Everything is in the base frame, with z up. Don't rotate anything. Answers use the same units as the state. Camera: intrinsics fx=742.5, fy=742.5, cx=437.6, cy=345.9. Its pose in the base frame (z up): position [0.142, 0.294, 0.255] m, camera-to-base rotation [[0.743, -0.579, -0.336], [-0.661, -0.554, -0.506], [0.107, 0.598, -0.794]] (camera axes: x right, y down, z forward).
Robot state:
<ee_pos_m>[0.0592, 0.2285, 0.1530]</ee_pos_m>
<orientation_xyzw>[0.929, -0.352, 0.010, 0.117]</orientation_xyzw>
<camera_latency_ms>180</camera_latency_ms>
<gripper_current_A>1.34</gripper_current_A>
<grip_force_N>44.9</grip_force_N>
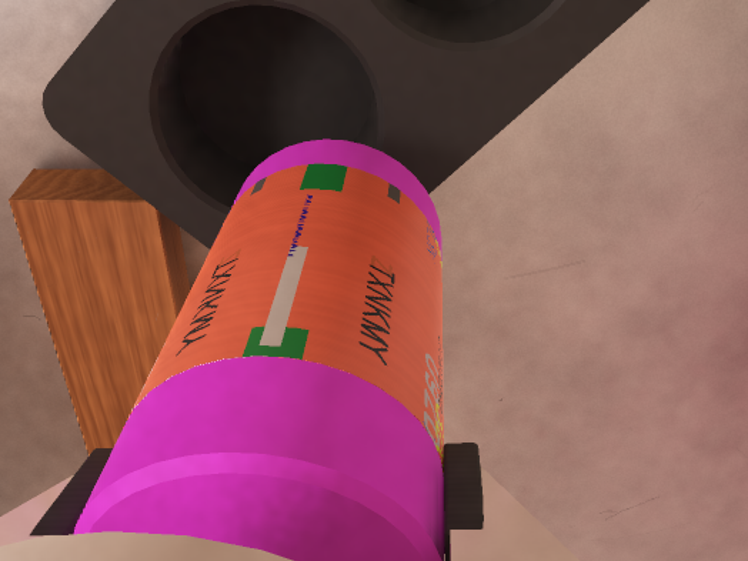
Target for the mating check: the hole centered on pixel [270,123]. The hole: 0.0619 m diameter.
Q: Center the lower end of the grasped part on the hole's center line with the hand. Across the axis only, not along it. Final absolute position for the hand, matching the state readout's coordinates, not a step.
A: [0.0641, 0.2599, 0.1530]

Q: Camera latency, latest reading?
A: 180 ms
